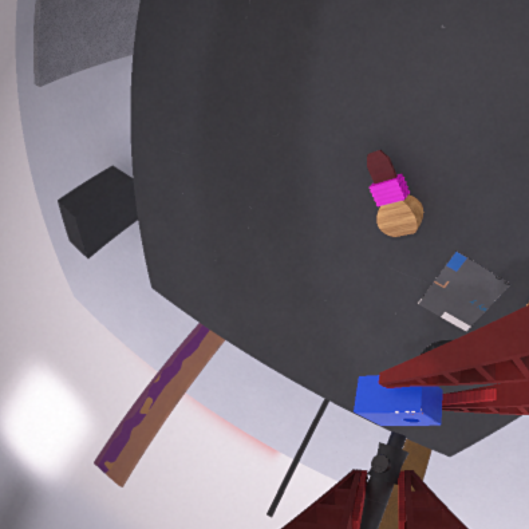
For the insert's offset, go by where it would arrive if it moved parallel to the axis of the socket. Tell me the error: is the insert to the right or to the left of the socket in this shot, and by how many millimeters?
To the left, 4.5 millimeters

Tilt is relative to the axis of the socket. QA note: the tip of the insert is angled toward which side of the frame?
Right

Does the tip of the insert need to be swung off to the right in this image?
No.
